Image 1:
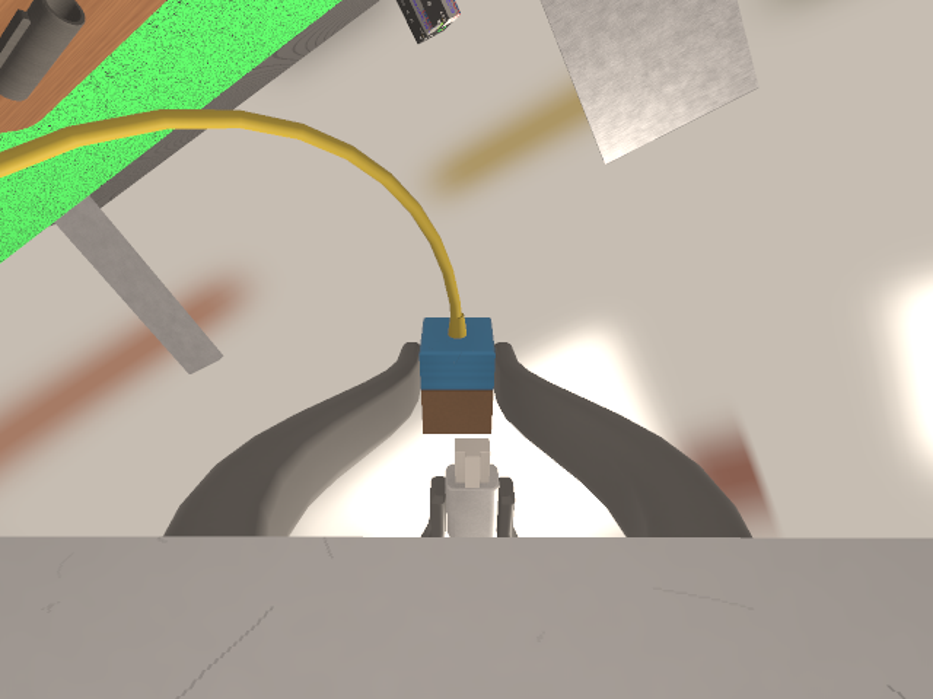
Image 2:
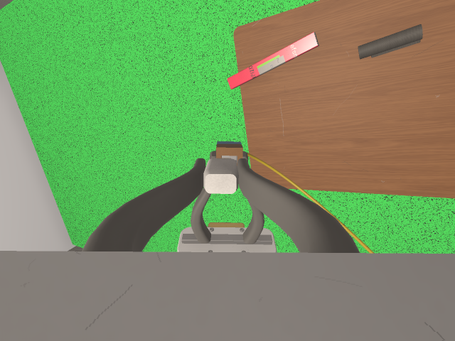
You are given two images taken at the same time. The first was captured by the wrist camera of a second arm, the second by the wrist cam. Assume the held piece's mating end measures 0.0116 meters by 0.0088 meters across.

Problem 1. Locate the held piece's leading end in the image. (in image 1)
[472, 444]
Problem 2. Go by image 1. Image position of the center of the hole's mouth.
[457, 412]
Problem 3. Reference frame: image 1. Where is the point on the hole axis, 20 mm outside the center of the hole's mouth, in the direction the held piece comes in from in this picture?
[457, 458]
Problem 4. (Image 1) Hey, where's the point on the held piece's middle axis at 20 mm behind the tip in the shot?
[471, 485]
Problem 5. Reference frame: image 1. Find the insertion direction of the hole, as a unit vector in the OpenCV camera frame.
[0.00, -0.84, -0.54]
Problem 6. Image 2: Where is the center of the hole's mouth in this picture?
[229, 160]
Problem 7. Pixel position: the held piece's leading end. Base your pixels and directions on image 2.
[222, 162]
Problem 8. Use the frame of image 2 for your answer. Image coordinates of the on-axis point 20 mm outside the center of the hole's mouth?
[229, 167]
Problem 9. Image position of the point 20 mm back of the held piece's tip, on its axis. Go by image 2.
[221, 170]
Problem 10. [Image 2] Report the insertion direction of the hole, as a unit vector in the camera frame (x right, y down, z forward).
[0.01, -0.28, 0.96]
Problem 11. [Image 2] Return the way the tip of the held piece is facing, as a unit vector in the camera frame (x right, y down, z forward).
[0.02, -0.25, 0.97]
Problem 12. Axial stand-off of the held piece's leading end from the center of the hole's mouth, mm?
15.6 mm
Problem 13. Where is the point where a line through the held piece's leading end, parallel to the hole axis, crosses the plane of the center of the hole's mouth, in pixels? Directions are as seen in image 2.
[222, 157]
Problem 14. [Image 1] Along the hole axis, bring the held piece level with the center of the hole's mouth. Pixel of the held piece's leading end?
[473, 408]
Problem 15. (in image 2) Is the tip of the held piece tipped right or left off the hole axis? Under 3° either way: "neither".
neither
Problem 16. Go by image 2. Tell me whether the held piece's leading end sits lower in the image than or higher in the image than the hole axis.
Higher
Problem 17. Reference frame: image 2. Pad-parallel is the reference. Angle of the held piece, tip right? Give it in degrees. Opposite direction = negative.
1
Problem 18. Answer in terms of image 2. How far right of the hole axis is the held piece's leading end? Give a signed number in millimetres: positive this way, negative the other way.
-5.0
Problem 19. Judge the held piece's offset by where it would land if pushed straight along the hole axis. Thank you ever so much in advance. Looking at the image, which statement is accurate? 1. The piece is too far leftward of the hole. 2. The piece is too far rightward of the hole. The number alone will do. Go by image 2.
1
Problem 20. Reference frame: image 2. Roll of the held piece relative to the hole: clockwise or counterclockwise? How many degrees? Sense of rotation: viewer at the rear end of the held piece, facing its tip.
0°
